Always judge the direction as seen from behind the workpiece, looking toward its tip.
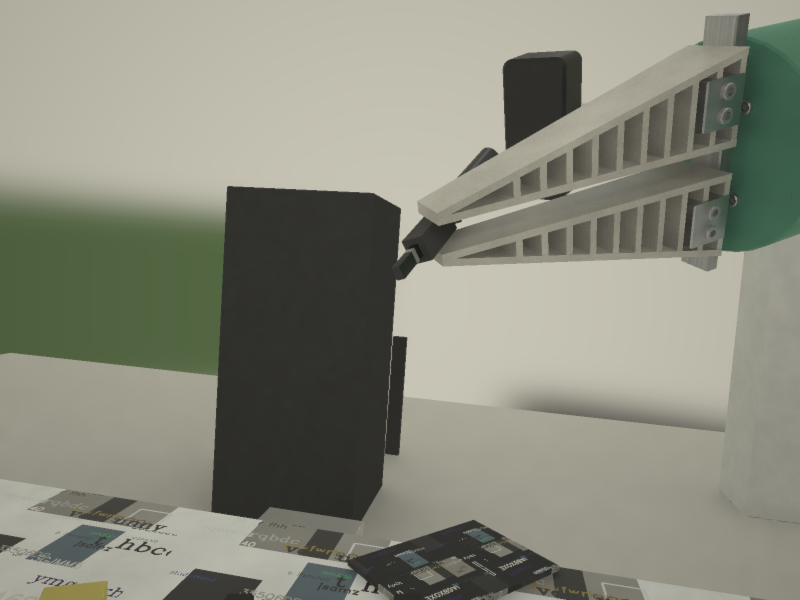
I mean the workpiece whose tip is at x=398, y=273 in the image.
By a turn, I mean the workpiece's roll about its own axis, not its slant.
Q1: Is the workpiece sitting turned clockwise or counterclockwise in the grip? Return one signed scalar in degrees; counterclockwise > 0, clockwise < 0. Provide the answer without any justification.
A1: -18
